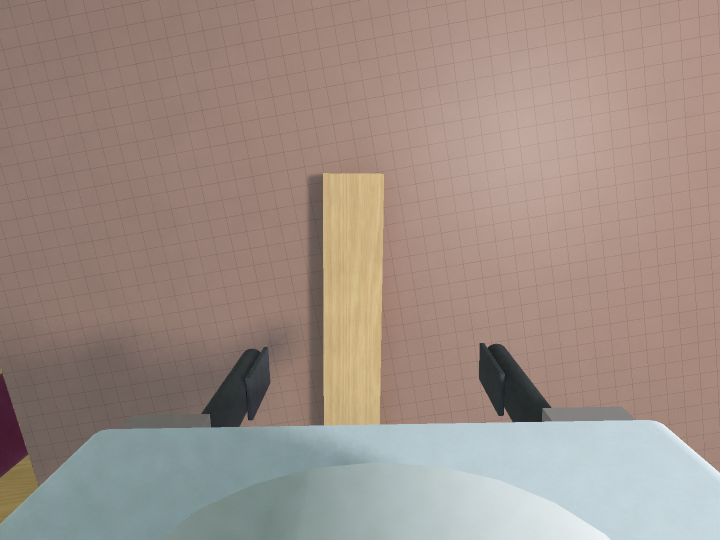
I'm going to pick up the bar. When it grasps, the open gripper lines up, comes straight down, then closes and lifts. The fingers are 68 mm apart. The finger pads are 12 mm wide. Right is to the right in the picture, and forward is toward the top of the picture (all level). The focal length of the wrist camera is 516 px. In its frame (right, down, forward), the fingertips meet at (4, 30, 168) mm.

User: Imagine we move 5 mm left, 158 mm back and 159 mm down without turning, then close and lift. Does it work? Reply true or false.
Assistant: false
